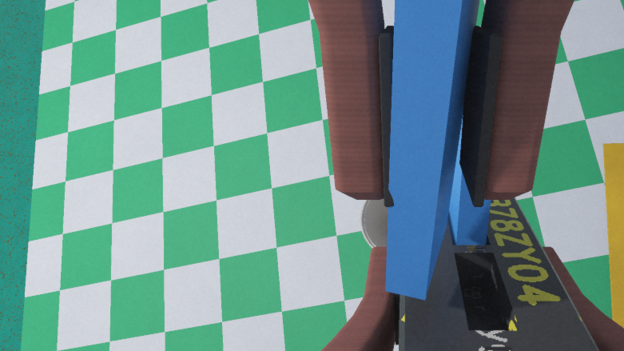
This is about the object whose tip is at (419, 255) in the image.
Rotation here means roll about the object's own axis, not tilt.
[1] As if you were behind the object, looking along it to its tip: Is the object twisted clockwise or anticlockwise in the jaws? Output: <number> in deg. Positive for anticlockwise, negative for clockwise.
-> -14
